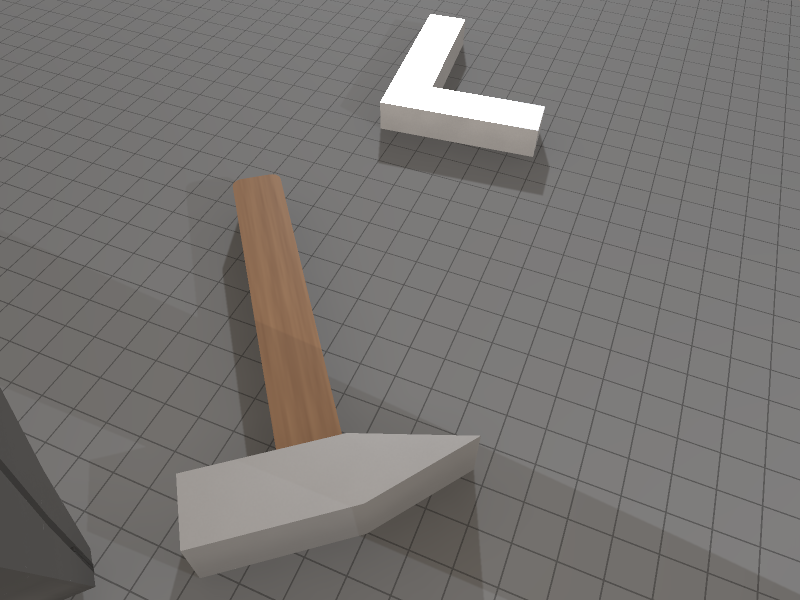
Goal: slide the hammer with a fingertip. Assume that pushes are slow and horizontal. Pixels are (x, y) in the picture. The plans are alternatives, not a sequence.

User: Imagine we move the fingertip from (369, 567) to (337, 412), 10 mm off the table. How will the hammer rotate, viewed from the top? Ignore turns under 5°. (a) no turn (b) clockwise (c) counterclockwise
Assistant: c

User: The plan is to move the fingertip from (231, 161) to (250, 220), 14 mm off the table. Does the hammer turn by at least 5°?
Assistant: No

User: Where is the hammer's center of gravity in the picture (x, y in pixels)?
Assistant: (306, 474)
